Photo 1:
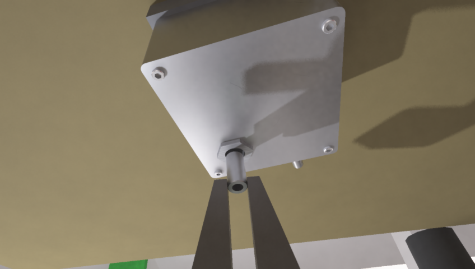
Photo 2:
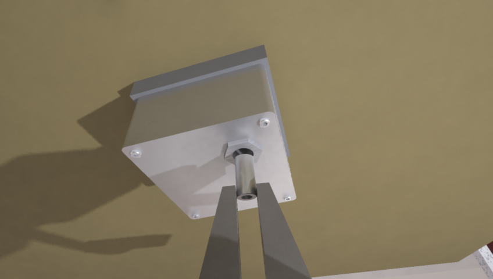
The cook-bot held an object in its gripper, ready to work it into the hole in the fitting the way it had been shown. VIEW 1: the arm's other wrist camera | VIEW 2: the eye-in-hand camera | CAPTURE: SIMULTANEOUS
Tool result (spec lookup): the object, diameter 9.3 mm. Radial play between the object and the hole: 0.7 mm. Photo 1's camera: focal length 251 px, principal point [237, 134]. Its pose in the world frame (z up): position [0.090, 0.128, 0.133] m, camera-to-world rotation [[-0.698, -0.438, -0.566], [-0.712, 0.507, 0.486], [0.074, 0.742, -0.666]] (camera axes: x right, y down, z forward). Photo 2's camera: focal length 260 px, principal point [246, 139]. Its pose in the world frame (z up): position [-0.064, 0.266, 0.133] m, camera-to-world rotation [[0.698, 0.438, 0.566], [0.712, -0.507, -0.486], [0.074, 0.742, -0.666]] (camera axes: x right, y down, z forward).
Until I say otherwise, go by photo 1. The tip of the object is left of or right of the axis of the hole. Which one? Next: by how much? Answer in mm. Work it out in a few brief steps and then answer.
Tip at [234, 158], hole at [235, 154]
Gap along the axis ≈ 2.3 mm
Pushed straight in, it lands at [234, 154]
Its miss has a component of 0.7 px left
Scale that way ≈ 1.9 px/mm
Offset = 0.7 / 1.9 = 0.4 mm
Final answer: left, 0.4 mm
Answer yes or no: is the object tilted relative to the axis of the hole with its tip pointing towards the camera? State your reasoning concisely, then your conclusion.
If it were straight, the object would be seen about 54° from end-on
It's seen about 43° from end-on
Its rear end leans 54 - 43 = 11° towards the camera, so its tip points away from the camera
Final answer: no
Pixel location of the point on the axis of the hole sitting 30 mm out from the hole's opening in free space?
[239, 207]
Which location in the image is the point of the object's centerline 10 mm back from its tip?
[236, 172]
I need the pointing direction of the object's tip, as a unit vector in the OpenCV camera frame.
[-0.08, -0.61, 0.79]
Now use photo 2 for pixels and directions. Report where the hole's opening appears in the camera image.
[243, 155]
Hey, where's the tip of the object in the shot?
[244, 158]
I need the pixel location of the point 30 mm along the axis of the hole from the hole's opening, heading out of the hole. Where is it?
[247, 211]
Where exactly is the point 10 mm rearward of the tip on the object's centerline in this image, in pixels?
[245, 177]
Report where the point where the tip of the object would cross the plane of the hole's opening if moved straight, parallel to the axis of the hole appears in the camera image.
[243, 154]
